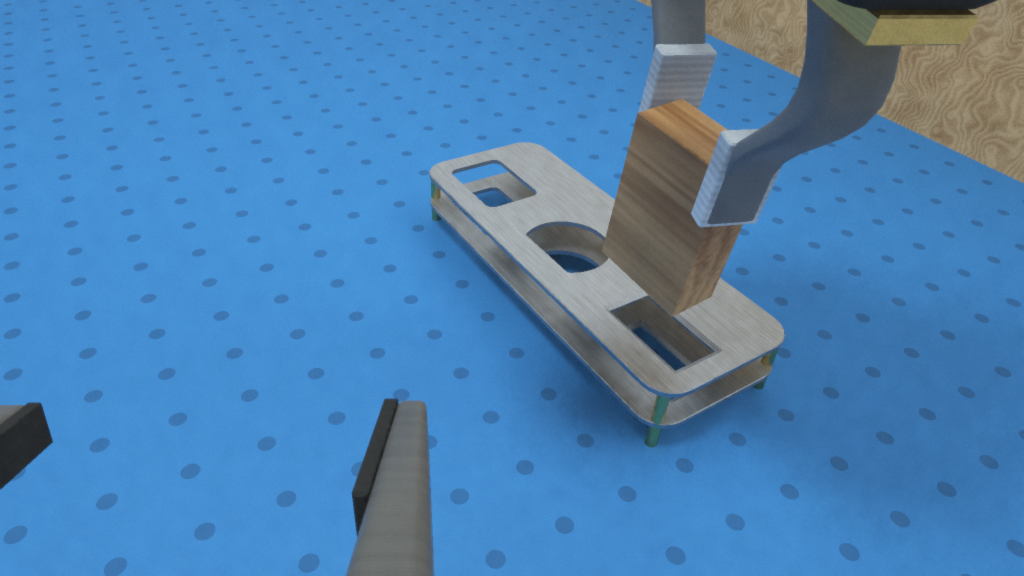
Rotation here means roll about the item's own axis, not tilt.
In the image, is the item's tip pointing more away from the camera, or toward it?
Away
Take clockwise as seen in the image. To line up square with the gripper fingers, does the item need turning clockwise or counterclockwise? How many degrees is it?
Clockwise, 22°
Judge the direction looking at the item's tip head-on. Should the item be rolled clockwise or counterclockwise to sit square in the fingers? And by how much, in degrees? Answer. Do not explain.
Counterclockwise, 22°
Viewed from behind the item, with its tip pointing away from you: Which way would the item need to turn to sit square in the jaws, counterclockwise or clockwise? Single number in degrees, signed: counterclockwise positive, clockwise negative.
-22
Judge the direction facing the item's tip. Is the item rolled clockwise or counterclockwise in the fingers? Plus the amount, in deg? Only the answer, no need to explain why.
Clockwise, 22°
